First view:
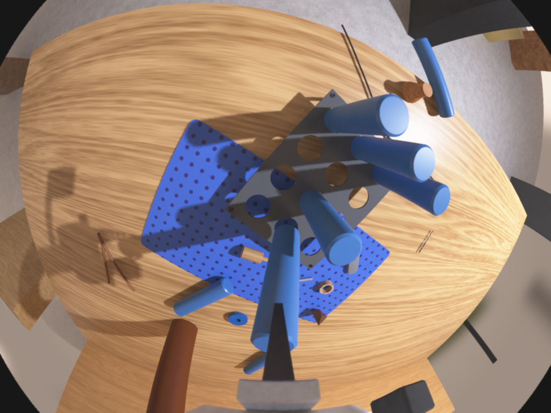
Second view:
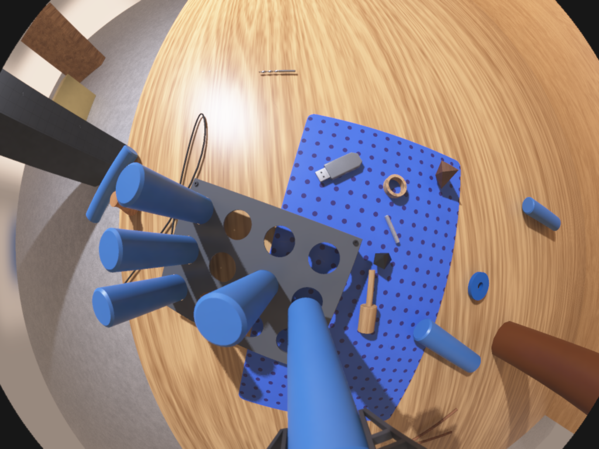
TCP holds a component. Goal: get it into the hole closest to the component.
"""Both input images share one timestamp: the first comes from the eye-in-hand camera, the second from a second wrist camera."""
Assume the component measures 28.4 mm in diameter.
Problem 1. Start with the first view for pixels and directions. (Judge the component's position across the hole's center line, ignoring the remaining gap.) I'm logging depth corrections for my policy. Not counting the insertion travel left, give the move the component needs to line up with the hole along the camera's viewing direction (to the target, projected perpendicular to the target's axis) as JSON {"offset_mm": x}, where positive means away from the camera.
{"offset_mm": 3}
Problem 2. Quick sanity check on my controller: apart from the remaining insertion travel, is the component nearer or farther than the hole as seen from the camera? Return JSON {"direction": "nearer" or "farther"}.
{"direction": "nearer"}
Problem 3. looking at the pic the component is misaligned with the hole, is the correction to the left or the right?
to the right
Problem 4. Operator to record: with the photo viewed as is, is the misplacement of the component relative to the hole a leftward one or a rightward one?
Leftward
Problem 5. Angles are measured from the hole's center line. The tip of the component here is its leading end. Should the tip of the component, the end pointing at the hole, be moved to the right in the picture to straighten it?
No
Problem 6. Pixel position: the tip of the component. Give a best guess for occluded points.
[286, 235]
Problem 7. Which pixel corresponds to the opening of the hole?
[286, 228]
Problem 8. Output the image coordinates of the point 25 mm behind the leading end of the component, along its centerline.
[285, 248]
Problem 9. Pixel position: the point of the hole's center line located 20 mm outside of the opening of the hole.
[288, 236]
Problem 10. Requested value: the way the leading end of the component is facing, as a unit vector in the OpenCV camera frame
[0.09, -0.41, 0.91]
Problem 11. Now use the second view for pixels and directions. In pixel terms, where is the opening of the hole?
[307, 302]
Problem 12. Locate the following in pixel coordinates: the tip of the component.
[305, 312]
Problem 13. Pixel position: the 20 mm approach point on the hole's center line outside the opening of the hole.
[306, 308]
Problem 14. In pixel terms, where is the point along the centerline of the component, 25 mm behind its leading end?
[307, 327]
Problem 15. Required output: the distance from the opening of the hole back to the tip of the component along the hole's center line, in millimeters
21 mm
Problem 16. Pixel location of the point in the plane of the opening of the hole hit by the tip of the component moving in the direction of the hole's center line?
[305, 305]
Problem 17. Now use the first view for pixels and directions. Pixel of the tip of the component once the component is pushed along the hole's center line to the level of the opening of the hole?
[284, 226]
